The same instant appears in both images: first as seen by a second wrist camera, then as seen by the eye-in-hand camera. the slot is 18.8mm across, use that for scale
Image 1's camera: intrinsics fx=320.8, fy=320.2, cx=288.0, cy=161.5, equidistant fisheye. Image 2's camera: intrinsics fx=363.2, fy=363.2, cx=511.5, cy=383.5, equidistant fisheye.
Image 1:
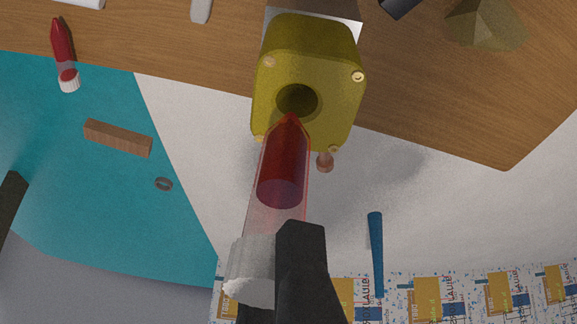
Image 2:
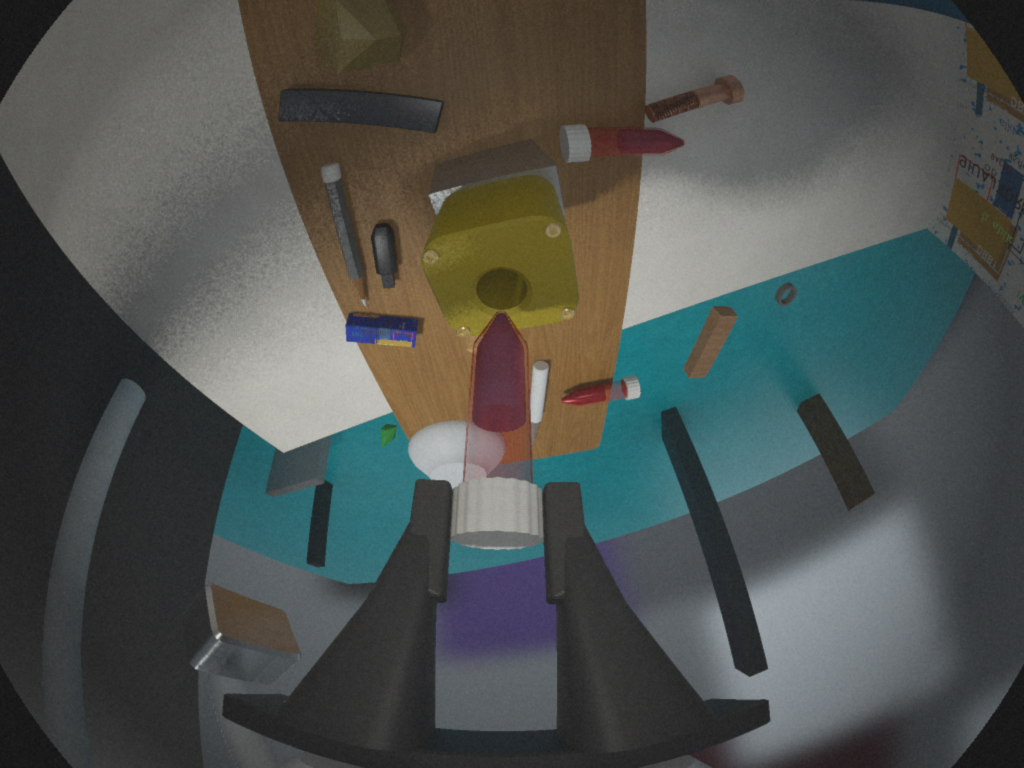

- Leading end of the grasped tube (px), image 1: (290, 116)
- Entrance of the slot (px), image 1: (296, 104)
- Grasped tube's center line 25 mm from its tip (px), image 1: (284, 158)
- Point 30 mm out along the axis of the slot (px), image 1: (294, 151)
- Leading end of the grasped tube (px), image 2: (501, 315)
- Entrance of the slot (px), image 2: (501, 293)
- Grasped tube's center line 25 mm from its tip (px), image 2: (500, 371)
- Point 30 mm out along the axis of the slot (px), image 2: (499, 351)
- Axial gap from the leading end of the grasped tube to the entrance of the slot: 9.8 mm
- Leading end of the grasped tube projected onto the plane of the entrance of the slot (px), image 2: (501, 298)
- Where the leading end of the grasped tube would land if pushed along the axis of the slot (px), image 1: (291, 102)
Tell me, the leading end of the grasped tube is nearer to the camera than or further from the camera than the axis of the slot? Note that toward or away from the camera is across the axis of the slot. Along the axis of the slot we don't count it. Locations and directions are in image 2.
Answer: Further
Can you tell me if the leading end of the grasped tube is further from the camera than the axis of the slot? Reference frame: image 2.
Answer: Yes
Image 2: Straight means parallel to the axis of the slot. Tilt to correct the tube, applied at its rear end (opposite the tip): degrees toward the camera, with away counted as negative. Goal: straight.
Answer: 3°
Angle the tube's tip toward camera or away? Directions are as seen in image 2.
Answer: away
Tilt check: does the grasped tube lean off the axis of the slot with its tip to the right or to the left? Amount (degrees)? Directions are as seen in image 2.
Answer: 0°
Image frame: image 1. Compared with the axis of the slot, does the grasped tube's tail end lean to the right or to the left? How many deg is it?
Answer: 3° left
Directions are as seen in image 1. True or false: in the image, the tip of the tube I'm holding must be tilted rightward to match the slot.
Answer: False
